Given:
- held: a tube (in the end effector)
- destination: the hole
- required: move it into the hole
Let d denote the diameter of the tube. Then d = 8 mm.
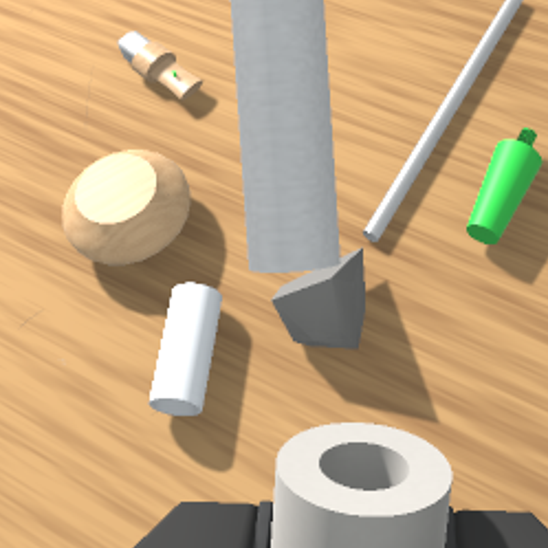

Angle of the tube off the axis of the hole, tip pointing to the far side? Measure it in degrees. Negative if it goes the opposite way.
-10.5

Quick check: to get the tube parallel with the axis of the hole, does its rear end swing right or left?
Right

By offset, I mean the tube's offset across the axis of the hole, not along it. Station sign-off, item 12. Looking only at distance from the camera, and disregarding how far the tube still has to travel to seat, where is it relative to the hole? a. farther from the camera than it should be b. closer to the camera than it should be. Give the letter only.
b

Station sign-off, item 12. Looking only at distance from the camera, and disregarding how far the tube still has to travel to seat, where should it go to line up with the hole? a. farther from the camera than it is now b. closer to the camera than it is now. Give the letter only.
a

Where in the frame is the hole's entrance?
(364, 465)

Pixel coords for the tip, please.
(294, 265)

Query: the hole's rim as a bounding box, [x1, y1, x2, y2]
[319, 442, 409, 490]

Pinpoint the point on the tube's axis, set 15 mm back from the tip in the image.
(283, 92)

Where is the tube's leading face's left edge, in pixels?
(249, 268)

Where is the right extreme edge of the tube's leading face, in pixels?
(340, 262)

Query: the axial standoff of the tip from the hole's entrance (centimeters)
2.0

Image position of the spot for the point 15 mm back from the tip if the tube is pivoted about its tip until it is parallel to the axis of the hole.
(306, 93)

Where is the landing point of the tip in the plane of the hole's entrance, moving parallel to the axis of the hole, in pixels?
(281, 476)
